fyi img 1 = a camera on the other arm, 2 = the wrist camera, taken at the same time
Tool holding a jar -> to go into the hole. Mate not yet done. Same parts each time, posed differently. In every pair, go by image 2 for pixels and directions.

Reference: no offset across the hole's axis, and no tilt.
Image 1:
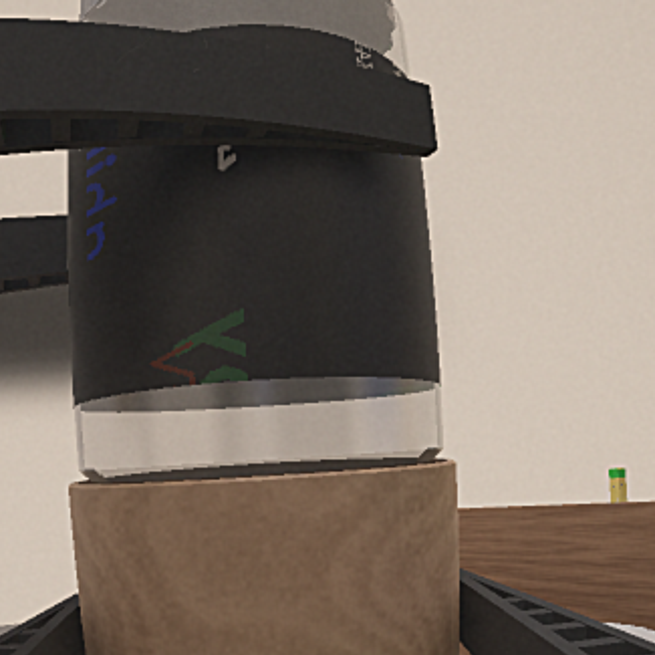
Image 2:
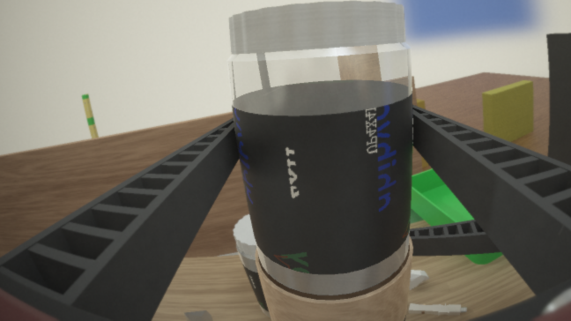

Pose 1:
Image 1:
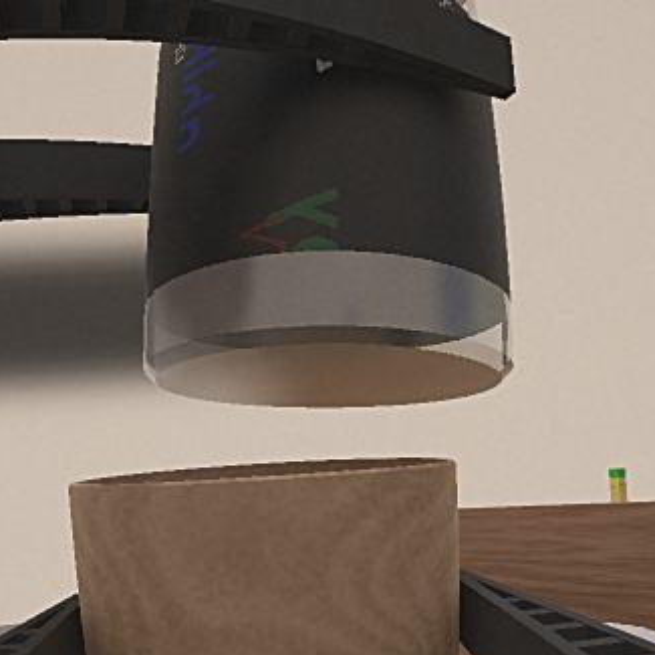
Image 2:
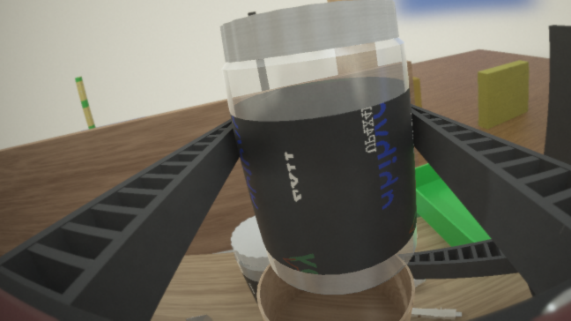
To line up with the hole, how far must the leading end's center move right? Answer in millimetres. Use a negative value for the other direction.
-4.2
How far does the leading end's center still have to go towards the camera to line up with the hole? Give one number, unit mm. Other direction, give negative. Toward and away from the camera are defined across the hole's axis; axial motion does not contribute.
12.0

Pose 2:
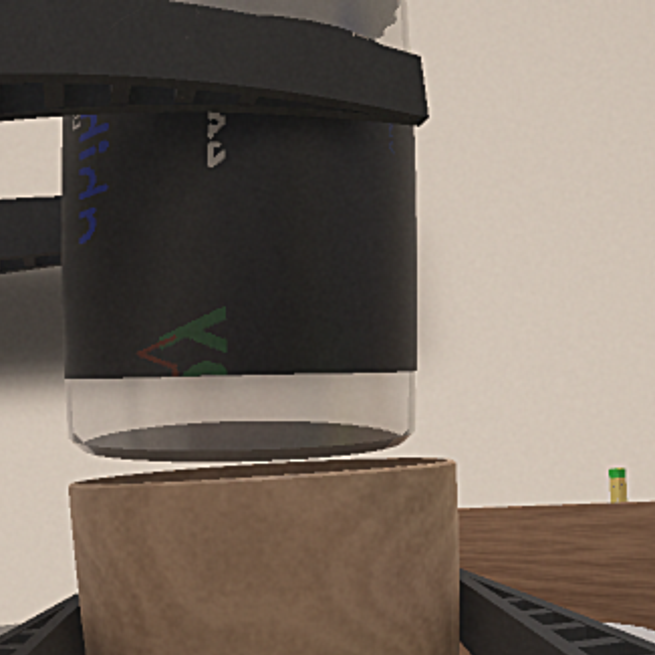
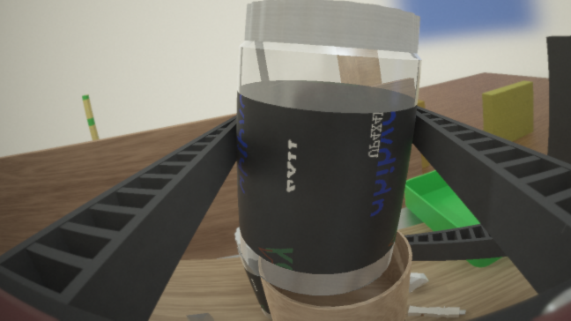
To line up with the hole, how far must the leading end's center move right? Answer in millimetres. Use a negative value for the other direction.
7.5
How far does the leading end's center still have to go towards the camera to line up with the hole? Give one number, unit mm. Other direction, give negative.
-1.4
